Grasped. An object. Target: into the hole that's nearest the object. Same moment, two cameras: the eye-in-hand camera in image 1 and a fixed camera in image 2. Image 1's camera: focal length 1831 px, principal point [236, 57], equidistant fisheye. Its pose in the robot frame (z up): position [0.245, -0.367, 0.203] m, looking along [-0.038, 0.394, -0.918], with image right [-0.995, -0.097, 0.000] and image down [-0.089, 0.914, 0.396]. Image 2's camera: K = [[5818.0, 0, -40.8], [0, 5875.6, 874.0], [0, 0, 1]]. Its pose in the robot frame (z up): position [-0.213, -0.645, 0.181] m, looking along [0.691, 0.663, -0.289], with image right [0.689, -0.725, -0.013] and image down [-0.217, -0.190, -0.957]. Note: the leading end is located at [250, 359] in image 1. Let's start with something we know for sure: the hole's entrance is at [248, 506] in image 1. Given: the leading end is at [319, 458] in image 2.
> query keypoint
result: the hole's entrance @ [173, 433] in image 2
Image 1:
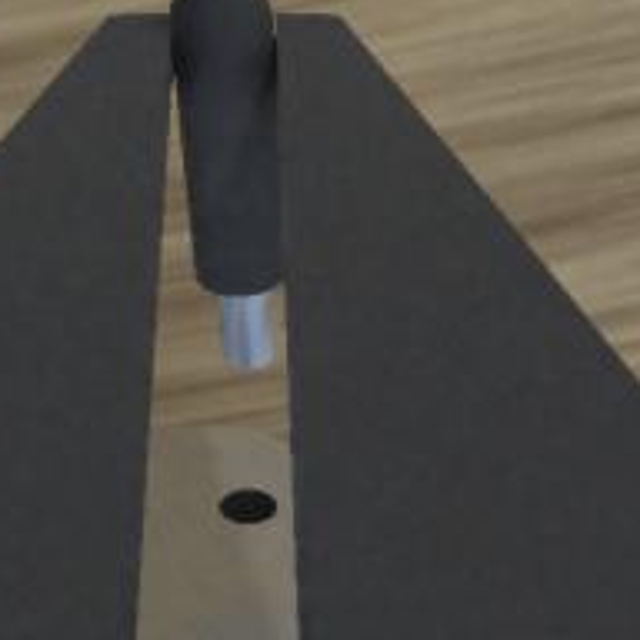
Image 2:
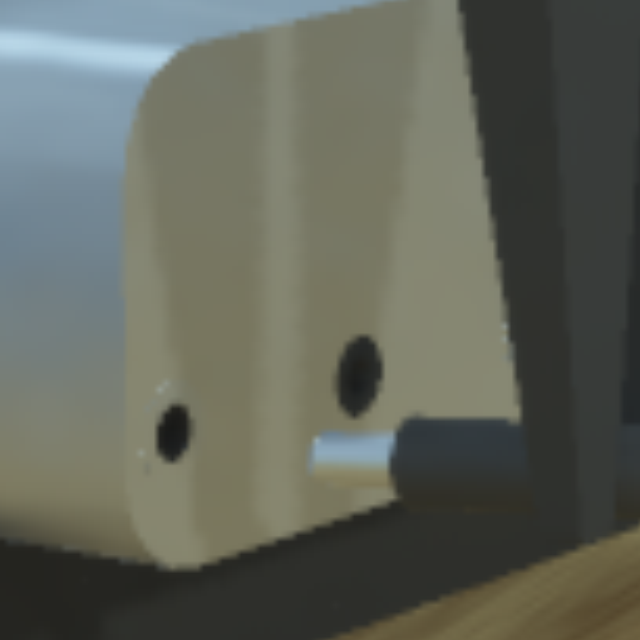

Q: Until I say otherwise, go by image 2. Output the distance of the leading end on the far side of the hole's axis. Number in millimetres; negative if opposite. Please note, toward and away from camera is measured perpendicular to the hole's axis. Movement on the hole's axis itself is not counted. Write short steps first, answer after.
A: Image 2: leading end at [319, 458], hole at [173, 433]
Image 1: leading end at [250, 359], hole at [248, 506]
Let g be the gap along the axis, d the offset away from image 2's camera, and s the offset downward in image 2
s ≈ 0.3 mm
In image 2 it looks 15.2 mm out along the axis: 0.82 g + 0.57 d = 15.2
In image 1 it looks 0.2 mm across the axis (right is positive): -0.97 d + 0.26 s = 0.2
Solving: g = 18.6 mm, d = -0.1 mm
=> -0.1
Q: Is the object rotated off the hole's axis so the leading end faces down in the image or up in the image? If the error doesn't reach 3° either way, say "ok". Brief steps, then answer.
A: Leading end at [319, 458]
30 mm back along its center line: [578, 469]
If it were straight, that would be at [567, 497]
The difference has a component of 28.6 px up in the image
At about 10.17 px/mm, that's 28.6 / 10.17 = 2.8 mm
Its rear end leans asin(2.8 / 30) = 5° that way, so its leading end points down in the image
=> Down
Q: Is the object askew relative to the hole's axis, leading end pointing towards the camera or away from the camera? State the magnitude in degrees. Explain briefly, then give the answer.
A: If it were straight, the object would be seen about 56° from end-on
It's seen about 60° from end-on
Its rear end leans 60 - 56 = 4° away from the camera, so its leading end points towards the camera
=> Towards, 4°
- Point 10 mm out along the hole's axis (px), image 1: [248, 430]
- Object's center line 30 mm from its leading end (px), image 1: [227, 99]
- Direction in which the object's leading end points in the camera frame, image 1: [0.07, 0.88, 0.46]
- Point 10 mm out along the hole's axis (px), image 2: [251, 445]
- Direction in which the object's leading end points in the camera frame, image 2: [-0.83, -0.08, 0.56]
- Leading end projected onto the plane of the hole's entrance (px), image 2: [172, 435]
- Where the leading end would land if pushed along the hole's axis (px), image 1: [249, 505]
